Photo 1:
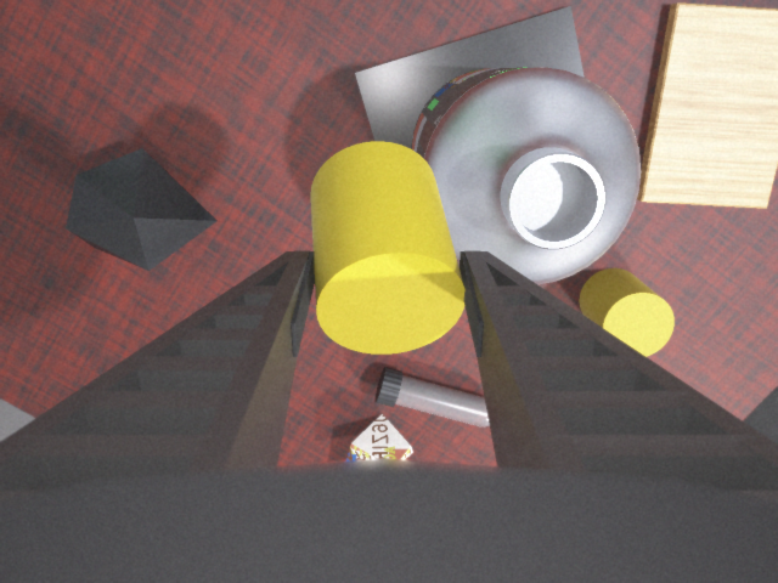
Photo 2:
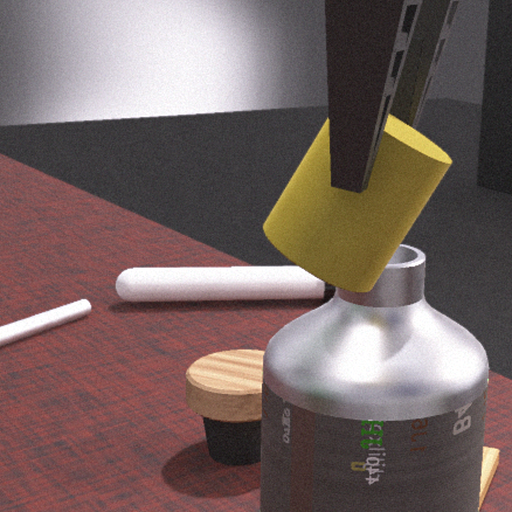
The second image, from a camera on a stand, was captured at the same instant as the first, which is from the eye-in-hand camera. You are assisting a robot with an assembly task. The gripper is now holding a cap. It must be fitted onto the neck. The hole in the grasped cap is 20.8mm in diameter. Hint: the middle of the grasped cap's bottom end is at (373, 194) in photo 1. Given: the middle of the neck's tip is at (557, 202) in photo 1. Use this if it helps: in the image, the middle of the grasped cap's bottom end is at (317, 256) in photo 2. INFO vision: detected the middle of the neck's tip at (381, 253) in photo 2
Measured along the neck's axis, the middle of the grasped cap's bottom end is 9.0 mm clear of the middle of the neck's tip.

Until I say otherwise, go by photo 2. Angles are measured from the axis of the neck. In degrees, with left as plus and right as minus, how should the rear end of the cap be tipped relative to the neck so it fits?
+28.6°
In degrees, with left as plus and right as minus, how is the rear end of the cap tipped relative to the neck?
-28.6°
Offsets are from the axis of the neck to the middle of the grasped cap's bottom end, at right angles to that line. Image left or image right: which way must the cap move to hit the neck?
Image right
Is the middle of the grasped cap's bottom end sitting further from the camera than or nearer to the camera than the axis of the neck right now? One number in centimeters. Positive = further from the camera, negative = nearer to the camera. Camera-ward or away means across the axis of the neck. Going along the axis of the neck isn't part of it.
-3.43
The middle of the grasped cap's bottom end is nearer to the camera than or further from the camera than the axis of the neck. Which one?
Nearer
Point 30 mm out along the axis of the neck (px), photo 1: (604, 239)
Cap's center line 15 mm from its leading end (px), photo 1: (382, 249)
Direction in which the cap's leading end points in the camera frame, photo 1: [-0.11, -0.72, 0.68]
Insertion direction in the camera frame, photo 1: [0.00, -0.32, 0.95]
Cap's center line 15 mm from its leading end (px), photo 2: (359, 189)
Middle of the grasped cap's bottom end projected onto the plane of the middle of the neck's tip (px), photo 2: (316, 302)
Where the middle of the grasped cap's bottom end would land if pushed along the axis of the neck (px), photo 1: (374, 186)
